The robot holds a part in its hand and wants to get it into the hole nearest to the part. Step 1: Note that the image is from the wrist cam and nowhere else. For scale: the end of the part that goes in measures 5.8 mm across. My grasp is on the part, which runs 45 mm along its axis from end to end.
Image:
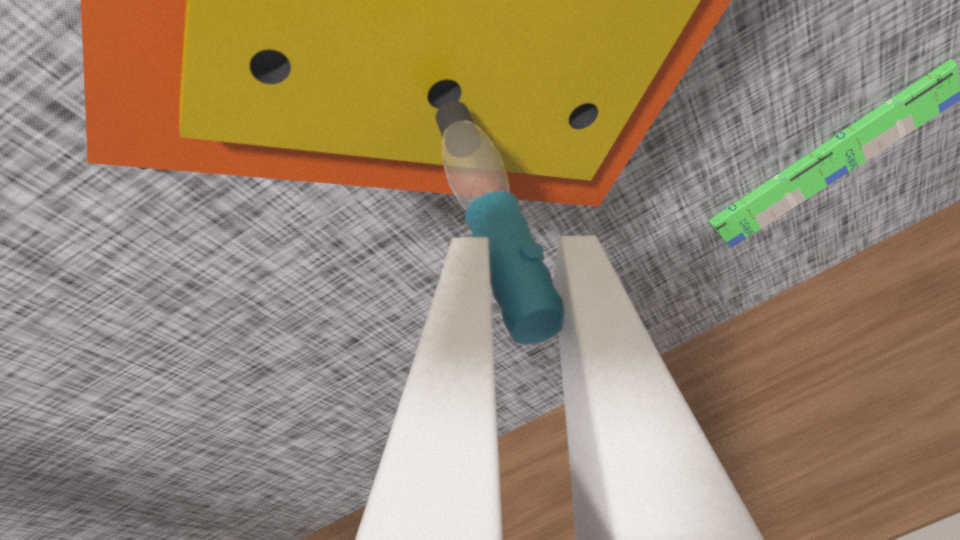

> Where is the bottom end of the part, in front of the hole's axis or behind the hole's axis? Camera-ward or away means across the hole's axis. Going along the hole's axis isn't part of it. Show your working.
Tip at [451, 114], hole at [444, 94]
Gap along the axis ≈ 3.7 mm
Pushed straight in, it lands at [446, 101]
Its miss has a component of 7.2 px away from the viewer
Scale that way ≈ 4.71 px/mm
Offset = 7.2 / 4.71 = 1.5 mm
Answer: behind
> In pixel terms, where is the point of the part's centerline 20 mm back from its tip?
[484, 194]
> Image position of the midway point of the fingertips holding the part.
[522, 258]
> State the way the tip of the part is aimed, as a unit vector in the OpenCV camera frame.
[-0.27, -0.75, 0.61]
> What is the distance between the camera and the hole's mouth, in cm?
11.9 cm
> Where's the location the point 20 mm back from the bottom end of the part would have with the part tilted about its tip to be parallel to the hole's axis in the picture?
[485, 194]
